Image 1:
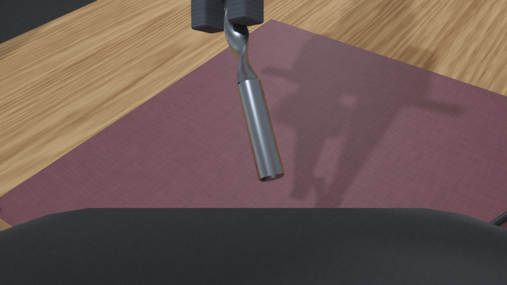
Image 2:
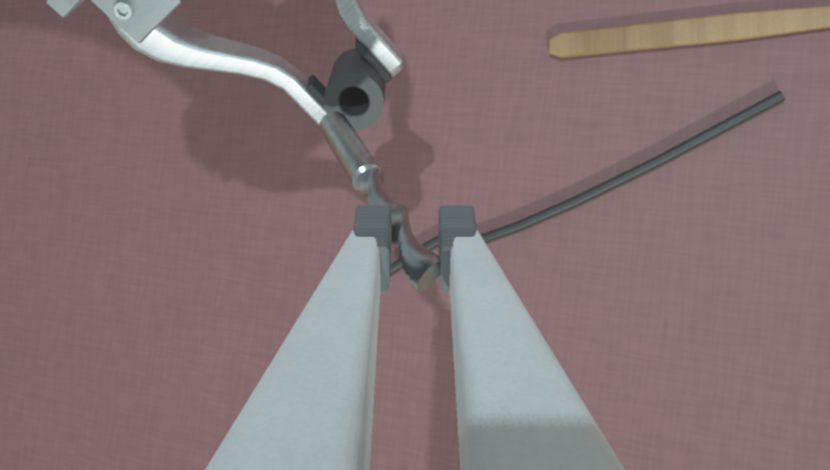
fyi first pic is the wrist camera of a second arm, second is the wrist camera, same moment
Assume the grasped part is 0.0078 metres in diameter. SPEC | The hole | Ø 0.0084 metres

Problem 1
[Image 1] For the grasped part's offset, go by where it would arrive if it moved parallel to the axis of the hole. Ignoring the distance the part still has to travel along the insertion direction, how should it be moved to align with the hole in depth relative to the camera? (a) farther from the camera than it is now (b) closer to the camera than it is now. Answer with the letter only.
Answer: a

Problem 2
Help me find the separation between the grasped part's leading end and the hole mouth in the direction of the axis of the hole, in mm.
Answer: 12.1 mm

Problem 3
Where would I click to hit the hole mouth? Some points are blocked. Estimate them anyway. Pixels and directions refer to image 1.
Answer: [256, 217]

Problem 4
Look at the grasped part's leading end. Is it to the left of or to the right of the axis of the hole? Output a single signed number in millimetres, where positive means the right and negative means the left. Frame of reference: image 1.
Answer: 4.8

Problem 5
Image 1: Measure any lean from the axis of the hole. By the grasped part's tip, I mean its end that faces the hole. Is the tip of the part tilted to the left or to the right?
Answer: The tip is tilted to the right.

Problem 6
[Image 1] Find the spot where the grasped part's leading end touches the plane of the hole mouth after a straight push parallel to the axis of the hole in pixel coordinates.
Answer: [272, 219]

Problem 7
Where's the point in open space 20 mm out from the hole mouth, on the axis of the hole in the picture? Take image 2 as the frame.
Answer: [348, 129]

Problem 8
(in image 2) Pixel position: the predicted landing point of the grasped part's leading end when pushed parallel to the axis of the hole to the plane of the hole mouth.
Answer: [336, 107]

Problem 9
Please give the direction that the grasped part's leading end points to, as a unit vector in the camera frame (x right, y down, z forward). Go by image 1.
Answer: [0.22, 0.95, -0.22]

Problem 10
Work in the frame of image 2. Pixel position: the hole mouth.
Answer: [353, 102]

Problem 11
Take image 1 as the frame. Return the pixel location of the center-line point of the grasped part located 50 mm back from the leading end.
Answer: [236, 29]

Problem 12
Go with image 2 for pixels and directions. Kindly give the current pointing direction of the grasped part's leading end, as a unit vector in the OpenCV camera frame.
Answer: [-0.36, -0.54, 0.76]

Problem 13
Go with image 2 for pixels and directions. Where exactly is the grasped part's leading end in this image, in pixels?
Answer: [332, 123]

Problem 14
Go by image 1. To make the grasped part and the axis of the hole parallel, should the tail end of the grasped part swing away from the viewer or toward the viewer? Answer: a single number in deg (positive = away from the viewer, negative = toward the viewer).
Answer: -17

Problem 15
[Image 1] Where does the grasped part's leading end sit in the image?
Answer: [272, 179]
